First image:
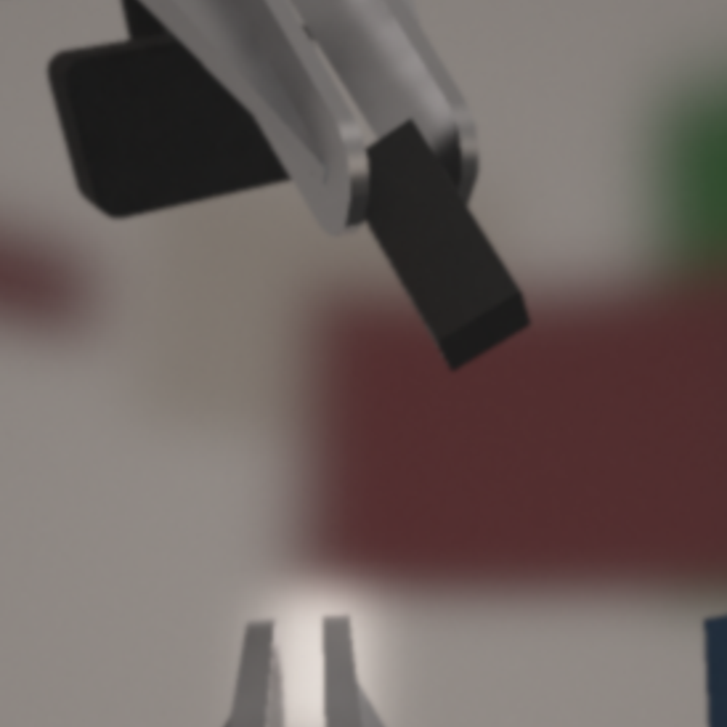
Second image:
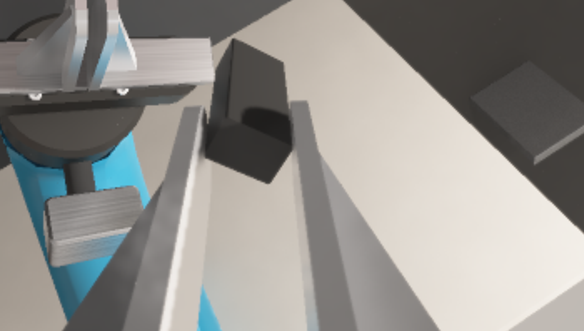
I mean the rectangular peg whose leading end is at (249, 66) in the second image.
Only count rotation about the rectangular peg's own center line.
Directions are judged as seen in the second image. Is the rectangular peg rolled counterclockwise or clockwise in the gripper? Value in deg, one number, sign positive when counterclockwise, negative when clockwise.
-31

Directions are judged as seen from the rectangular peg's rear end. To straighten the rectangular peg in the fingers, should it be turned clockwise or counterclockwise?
Counterclockwise

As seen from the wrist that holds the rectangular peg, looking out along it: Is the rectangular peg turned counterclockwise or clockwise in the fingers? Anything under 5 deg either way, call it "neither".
Clockwise

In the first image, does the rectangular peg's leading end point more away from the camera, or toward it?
Toward

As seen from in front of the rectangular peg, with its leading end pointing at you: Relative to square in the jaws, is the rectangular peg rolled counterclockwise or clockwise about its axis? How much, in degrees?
Counterclockwise, 31 deg
